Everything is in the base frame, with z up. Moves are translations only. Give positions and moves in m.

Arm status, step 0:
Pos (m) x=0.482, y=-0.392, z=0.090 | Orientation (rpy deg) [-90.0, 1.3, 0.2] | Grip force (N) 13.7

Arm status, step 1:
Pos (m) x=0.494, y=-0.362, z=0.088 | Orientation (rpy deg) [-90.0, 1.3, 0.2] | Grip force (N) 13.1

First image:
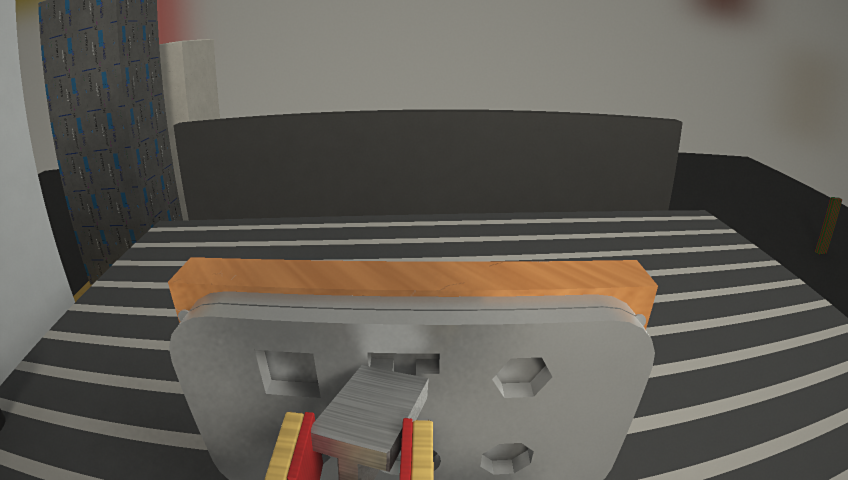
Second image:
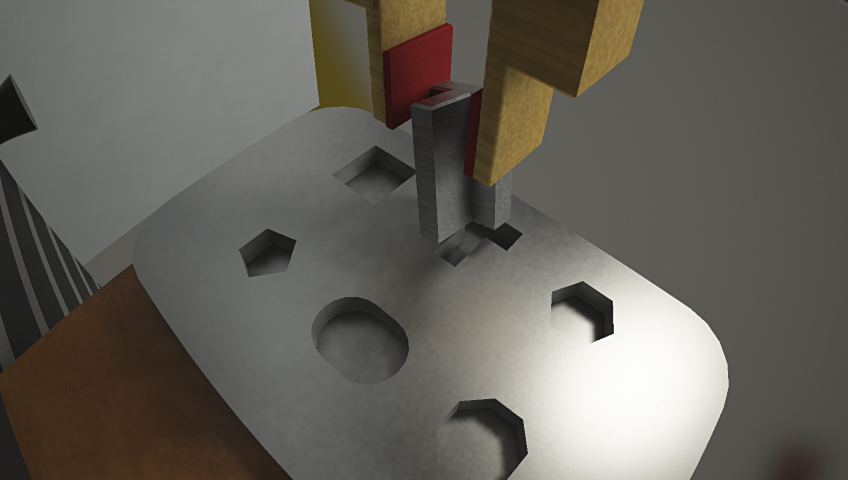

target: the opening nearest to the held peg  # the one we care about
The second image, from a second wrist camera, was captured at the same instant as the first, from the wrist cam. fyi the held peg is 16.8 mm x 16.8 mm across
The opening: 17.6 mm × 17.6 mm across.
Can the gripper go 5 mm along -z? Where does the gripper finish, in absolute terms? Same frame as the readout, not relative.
x=0.494, y=-0.362, z=0.083
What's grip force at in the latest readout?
13.1 N
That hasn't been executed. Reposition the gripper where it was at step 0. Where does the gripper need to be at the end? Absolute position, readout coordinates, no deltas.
x=0.482, y=-0.392, z=0.090
